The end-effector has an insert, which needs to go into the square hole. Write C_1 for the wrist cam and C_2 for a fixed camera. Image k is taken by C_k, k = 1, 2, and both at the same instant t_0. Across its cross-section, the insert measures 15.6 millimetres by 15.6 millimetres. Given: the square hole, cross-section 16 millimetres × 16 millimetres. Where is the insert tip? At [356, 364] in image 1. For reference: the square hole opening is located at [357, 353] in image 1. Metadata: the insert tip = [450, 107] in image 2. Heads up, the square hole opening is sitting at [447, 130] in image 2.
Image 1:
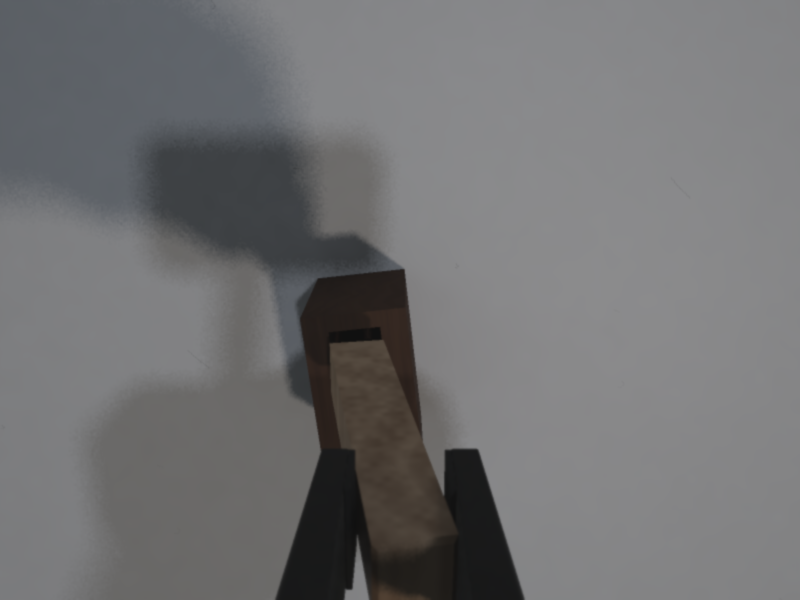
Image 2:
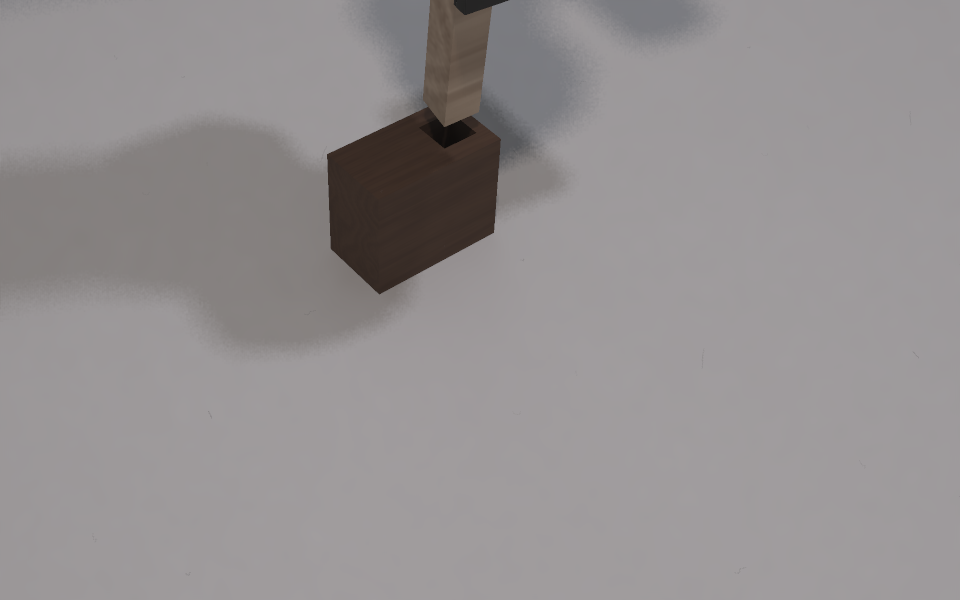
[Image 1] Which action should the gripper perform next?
Swing the insert's back end 10.5 deg left and 2.3 deg to the near side, pivoting on its tip. Turn it 6.4 deg counterclockwise, as seen from its back end. Move the insert 1 mm to the far side. Then push it straight in.
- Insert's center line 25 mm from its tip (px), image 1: [367, 405]
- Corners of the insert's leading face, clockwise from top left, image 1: [333, 345], [379, 342], [379, 383], [334, 386]
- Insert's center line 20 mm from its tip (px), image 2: [454, 71]
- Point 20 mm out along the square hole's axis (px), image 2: [449, 88]
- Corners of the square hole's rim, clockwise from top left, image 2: [418, 127], [450, 112], [476, 132], [444, 148]
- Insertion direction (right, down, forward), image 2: [-0.05, 0.70, 0.71]
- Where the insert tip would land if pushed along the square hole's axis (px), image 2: [449, 130]
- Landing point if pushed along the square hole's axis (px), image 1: [358, 351]
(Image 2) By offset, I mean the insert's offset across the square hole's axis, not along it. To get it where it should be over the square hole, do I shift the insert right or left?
left
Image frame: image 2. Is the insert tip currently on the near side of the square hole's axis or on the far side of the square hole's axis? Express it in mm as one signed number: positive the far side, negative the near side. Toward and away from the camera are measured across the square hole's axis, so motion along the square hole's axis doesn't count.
0
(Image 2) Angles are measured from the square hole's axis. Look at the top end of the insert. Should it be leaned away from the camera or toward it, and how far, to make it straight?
Away from the camera, 10.5 degrees
